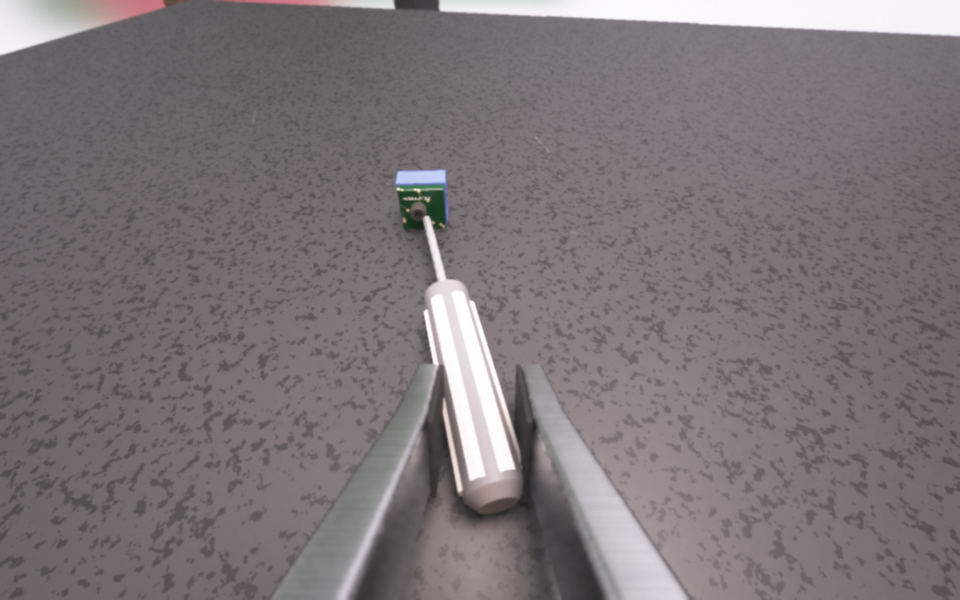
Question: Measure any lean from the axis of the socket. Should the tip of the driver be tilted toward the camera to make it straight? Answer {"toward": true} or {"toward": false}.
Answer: {"toward": true}

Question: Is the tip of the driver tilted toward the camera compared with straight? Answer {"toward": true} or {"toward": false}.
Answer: {"toward": false}

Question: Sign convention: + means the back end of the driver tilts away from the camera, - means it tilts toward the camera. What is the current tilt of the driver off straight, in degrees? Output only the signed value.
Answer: -2

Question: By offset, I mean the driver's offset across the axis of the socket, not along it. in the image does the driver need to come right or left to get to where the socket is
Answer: left

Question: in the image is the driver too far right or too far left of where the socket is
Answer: too far right

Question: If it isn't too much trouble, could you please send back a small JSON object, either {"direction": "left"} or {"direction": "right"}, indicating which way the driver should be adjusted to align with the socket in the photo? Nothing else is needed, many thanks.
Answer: {"direction": "left"}

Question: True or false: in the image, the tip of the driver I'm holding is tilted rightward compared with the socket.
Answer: False
